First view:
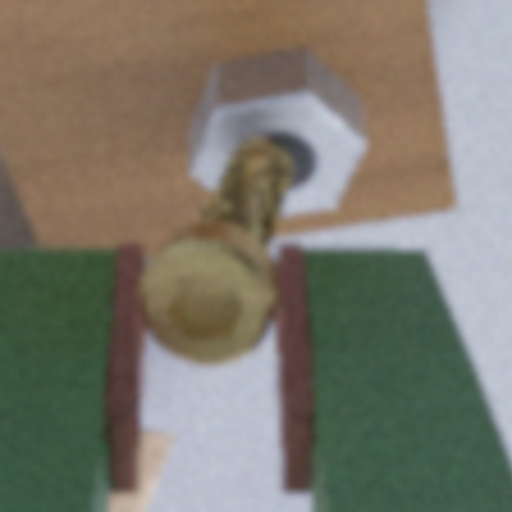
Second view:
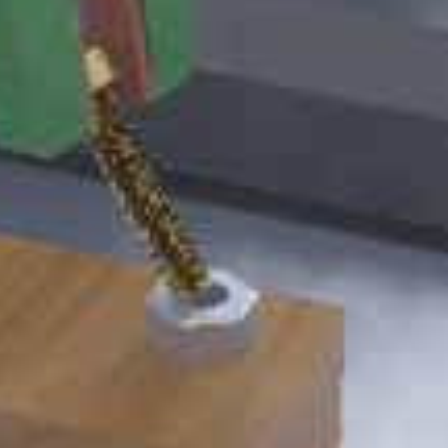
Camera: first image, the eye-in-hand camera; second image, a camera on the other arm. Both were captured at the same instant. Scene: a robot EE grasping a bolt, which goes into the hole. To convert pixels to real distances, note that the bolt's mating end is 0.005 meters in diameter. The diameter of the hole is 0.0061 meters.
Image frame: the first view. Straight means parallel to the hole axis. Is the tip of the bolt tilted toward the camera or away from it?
away

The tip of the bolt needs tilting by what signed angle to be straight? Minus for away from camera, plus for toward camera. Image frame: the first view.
+26°

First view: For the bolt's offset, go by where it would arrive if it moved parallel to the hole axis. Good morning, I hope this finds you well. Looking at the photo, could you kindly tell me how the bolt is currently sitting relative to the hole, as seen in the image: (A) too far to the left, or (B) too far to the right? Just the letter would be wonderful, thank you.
A

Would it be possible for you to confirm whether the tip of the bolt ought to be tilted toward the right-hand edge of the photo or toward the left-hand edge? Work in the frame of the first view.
It ought to be tilted toward the left-hand edge.

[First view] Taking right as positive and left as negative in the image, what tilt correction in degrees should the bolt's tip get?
-7°

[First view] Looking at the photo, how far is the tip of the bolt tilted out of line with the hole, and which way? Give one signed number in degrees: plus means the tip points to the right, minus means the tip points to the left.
7°
